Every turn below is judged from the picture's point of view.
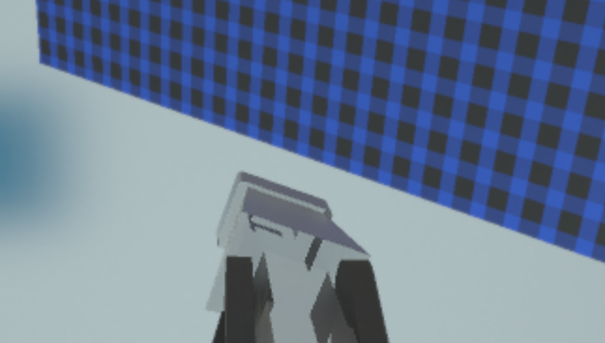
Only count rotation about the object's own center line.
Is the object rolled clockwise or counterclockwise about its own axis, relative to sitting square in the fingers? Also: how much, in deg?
Clockwise, 18°
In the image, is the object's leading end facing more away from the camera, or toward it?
Away
